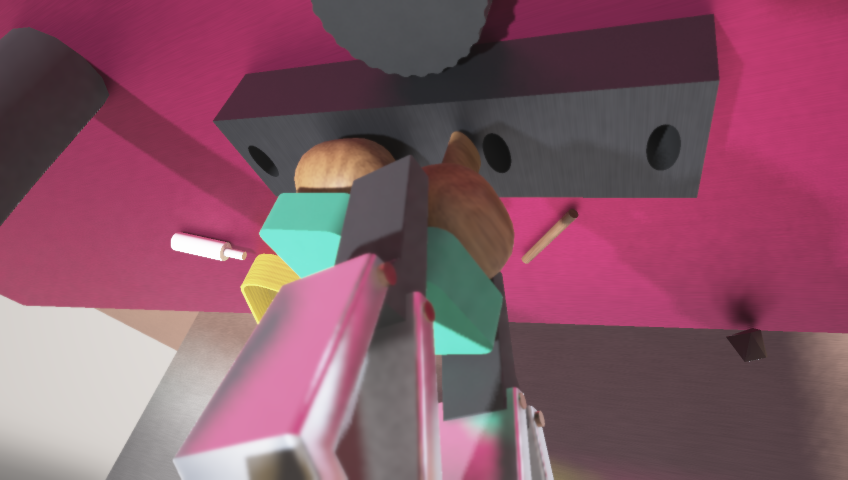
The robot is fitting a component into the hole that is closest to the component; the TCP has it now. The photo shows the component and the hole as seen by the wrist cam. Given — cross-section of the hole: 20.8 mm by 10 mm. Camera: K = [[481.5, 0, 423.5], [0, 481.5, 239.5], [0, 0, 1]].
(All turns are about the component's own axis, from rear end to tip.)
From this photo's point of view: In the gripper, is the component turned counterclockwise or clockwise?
counterclockwise
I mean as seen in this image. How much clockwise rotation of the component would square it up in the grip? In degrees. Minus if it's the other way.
3
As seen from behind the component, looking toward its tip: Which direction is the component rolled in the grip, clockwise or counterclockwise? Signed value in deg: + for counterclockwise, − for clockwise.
3
